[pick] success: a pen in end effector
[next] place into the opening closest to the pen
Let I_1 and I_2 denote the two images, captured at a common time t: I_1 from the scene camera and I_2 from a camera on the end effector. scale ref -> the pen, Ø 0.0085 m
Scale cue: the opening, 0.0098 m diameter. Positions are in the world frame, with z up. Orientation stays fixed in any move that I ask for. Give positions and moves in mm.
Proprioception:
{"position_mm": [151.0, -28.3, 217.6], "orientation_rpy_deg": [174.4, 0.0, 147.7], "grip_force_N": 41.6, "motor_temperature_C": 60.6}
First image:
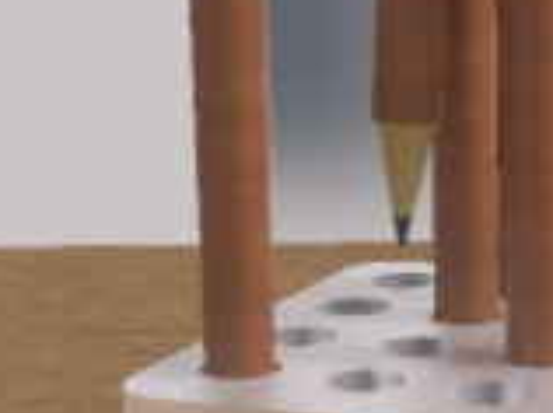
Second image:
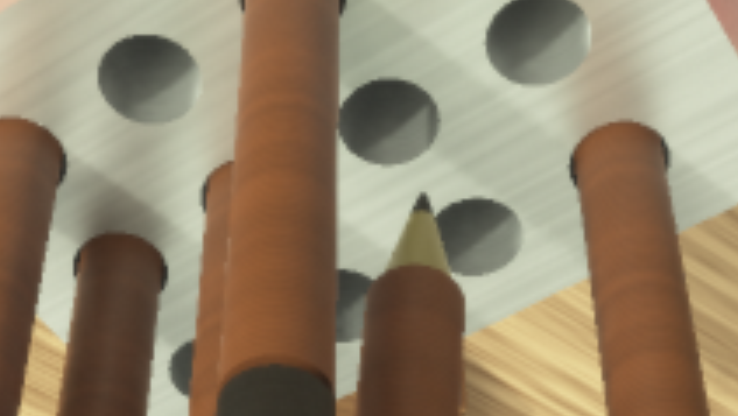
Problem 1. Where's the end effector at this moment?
[151.0, -28.3, 217.6]
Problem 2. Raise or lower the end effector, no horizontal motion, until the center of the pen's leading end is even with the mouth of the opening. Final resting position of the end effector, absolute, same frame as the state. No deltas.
[151.0, -28.3, 204.2]
